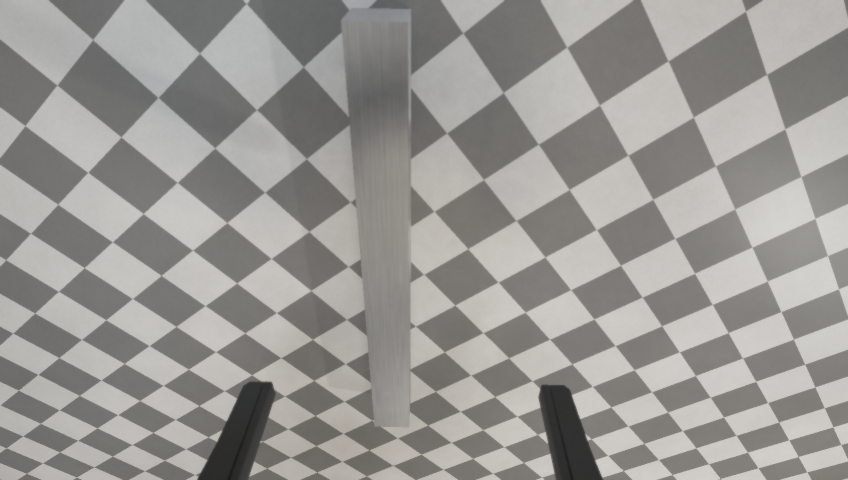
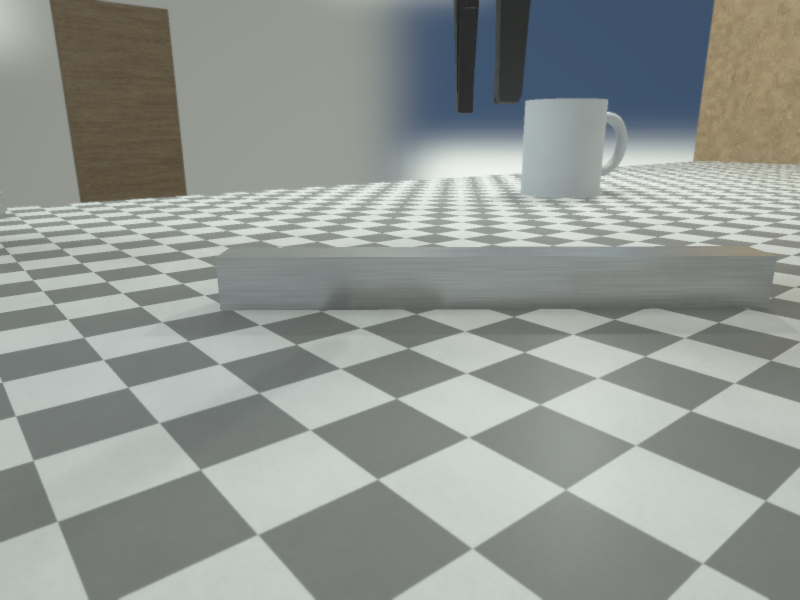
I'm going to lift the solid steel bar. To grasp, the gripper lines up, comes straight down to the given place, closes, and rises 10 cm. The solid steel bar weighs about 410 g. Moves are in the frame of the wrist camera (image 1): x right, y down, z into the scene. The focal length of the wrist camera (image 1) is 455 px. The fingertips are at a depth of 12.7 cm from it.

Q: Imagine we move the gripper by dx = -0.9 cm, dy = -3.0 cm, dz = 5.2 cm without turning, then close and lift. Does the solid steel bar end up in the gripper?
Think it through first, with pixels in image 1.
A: Open fingertips: [295, 267] and [483, 269]
Their height above the table: 0.3 cm
Way in: clear.
The fingers overlap it by 1.4 cm from their tips.
Width at the pads: 1.6 cm
Once gripped, the pads press on it head-on.
Weight: about 410 g
Center of mass: [387, 273], 0.2 cm horizontally from the middle of where it's gripped
The pads can hold that.
Answer: Yes.
